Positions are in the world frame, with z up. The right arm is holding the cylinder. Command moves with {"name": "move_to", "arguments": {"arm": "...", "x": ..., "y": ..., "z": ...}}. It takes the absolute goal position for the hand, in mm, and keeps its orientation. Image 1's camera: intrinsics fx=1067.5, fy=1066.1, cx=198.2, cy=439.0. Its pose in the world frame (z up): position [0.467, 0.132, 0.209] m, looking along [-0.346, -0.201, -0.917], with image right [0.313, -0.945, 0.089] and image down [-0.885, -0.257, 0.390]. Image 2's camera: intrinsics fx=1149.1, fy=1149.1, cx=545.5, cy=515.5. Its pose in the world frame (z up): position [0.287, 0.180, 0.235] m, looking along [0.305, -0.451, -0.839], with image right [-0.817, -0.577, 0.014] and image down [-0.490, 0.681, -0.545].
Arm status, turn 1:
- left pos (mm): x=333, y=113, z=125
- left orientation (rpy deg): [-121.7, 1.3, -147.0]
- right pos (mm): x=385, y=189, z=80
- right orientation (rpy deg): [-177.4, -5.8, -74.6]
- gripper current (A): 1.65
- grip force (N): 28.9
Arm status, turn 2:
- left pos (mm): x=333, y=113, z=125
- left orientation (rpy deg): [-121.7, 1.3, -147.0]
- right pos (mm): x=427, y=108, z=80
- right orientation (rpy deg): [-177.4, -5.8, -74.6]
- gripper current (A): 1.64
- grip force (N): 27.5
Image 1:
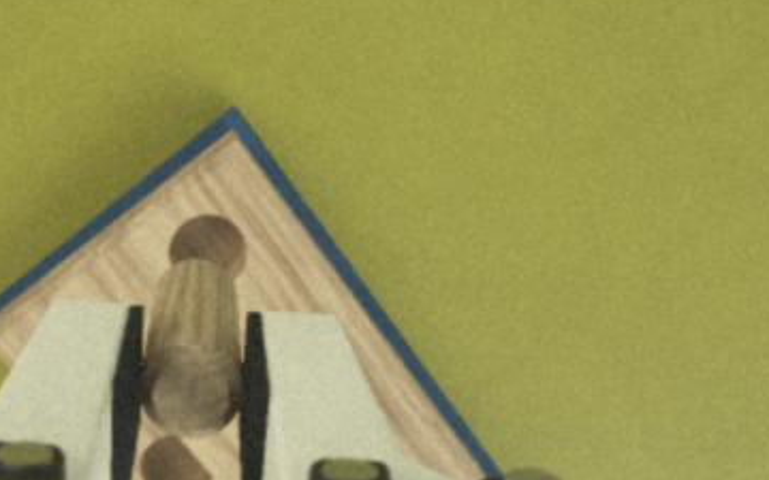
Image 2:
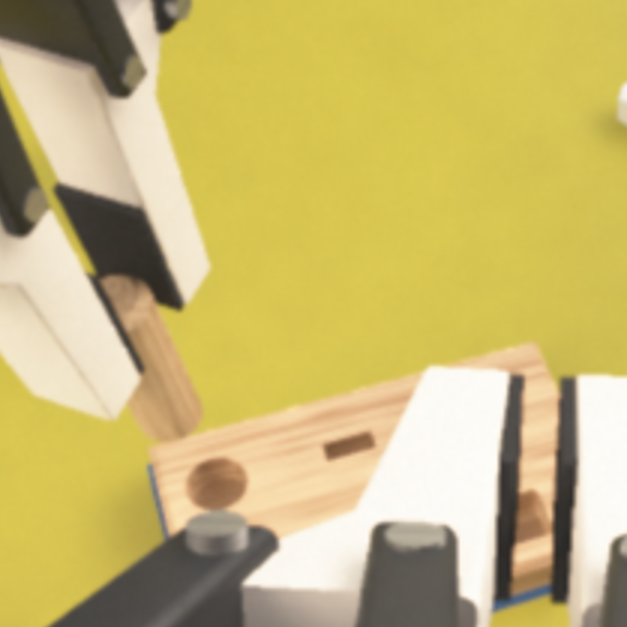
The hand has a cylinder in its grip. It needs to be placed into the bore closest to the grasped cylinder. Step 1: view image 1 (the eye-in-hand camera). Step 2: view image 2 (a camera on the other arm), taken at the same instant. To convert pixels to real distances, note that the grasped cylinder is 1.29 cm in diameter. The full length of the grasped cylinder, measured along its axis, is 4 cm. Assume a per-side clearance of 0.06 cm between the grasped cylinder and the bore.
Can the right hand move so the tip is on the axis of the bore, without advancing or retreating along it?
{"name": "move_to", "arguments": {"arm": "right", "x": 427, "y": 105, "z": 80}}

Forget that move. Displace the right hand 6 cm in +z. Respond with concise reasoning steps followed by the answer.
Now at x=427, y=108, z=80
Move by x=0, y=0, z=60
x: 427 + 0 = 427
y: 108 + 0 = 108
z: 80 + 60 = 140
=> {"name": "move_to", "arguments": {"arm": "right", "x": 427, "y": 108, "z": 140}}
